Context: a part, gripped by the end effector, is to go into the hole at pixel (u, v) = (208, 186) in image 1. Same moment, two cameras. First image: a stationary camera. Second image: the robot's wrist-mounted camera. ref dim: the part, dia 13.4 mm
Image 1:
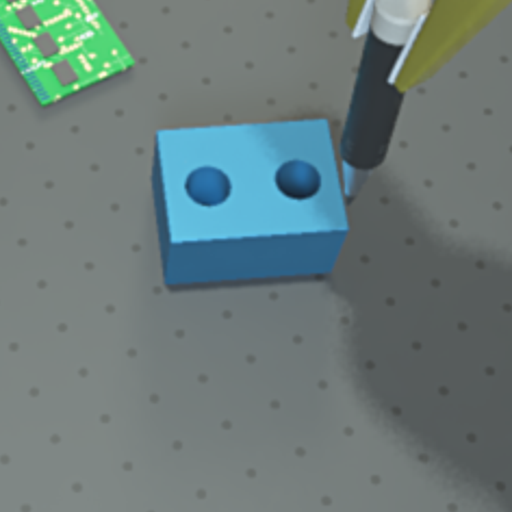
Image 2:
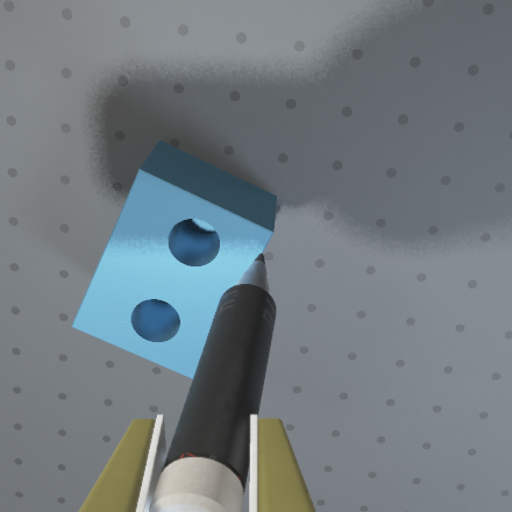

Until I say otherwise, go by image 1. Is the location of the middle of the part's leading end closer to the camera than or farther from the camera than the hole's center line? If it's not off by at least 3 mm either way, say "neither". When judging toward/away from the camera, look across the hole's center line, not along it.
neither
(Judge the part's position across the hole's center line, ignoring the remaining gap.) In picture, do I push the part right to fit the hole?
No
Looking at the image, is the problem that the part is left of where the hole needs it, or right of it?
It's right of it.
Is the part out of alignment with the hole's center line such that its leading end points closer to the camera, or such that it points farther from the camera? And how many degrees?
1.6 deg closer
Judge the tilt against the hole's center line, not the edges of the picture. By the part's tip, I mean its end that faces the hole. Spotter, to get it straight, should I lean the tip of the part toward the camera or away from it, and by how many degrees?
Away from the camera, 1.6°
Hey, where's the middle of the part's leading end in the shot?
[348, 203]
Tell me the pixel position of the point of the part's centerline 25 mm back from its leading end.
[360, 157]
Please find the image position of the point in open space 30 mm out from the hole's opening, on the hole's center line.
[218, 135]
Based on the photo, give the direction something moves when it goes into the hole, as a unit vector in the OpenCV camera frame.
[0.00, 0.43, 0.90]
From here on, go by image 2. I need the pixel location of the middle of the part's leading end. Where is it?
[261, 255]
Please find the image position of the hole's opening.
[155, 321]
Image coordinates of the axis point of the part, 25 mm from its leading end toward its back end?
[249, 302]
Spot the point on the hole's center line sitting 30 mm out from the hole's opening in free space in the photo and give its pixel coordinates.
[133, 379]
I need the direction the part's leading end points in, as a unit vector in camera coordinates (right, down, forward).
[0.11, -0.41, 0.90]
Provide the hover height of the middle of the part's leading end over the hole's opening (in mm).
13
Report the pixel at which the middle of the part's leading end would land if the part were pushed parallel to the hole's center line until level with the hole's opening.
[263, 236]
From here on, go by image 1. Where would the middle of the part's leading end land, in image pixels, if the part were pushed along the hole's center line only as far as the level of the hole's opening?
[340, 223]
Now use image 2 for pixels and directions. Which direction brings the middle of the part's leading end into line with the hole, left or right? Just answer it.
Left
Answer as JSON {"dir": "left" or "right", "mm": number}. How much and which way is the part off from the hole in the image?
{"dir": "right", "mm": 24}
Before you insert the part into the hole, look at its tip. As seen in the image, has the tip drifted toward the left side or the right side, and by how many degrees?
The right side, 3.1 degrees
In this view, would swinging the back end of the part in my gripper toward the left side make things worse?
Yes
